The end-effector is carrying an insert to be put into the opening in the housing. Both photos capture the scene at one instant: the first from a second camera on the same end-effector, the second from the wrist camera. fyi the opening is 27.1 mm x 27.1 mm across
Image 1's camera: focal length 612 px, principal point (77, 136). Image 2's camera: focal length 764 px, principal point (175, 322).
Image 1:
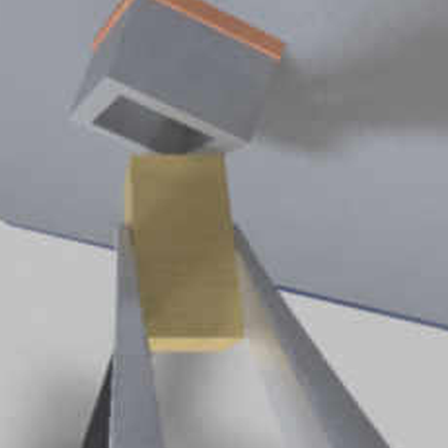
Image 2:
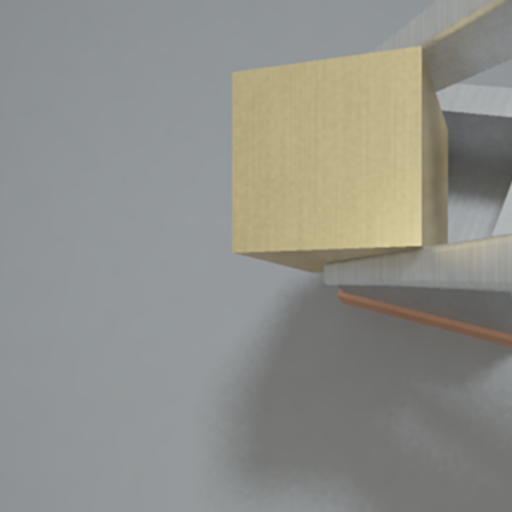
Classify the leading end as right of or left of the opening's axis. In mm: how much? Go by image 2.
left, 11.7 mm

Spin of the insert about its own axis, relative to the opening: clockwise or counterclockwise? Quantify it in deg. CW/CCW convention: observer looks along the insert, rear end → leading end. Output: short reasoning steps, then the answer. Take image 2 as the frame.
Across its leading end, its midline runs from (377, 138) to (377, 271)
Matched to the opening, that would run from (397, 139) to (358, 268)
So it's rolled about 17° counterclockwise
Final answer: counterclockwise, 17°

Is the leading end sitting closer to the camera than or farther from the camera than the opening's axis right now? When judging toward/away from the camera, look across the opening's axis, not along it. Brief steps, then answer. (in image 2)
Image 2: leading end at (377, 204), opening at (437, 173)
Image 1: leading end at (170, 173), opening at (149, 130)
Let g be the gap along the axis, d the offset away from image 2's camera, and s the offset to the right in image 2
s ≈ -11.7 mm
In image 2 it looks -1.1 mm out along the axis: 0.54 g + 0.84 d + 0.06 s = -1.1
In image 1 it looks 9.3 mm out along the axis: 0.93 g + 0.15 d - 0.32 s = 9.3
Solving: g = 6.8 mm, d = -4.8 mm
Final answer: closer

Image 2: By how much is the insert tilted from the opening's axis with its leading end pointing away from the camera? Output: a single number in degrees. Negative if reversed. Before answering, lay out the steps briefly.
Leading end at (377, 204)
30 mm back along its center line: (345, 175)
If it were straight, that would be at (326, 111)
The difference has a component of 57.5 px closer to the camera
At about 5.34 px/mm, that's 57.5 / 5.34 = 10.8 mm
Its rear end leans asin(10.8 / 30) = 21° that way, so its leading end points farther from the camera
Final answer: 21
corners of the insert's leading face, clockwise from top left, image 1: (129, 154), (224, 154), (206, 189), (123, 189)
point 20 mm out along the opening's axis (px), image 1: (125, 198)
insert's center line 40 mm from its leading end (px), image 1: (181, 322)
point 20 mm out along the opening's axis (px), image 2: (413, 113)
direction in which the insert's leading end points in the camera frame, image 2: [0.40, 0.00, 0.92]
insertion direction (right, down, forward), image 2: [0.47, 0.34, 0.81]
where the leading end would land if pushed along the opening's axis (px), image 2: (386, 221)
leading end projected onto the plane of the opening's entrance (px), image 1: (177, 151)
